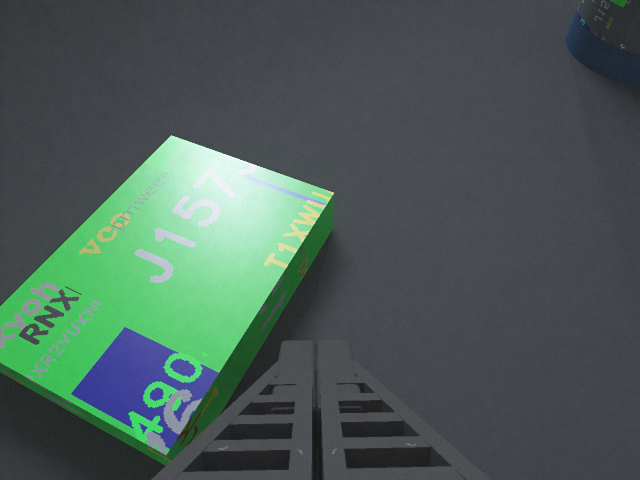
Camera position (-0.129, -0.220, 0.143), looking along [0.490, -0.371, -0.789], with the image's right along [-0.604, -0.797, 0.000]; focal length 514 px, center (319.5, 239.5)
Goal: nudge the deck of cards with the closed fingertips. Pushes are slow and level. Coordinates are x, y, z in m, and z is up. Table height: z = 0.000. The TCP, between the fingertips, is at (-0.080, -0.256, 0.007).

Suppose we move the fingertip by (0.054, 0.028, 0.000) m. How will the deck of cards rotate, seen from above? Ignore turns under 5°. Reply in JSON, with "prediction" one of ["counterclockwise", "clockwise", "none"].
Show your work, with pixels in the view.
The push goes from (316, 369) to (139, 290).
In the view, it goes mostly left.
The center of mass is at (176, 276). Projected to the push's height, it's at (177, 280).
The push's line passes below the center of mass.
Pushing left, below the center of mass, turns it clockwise.
Answer: {"prediction": "clockwise"}
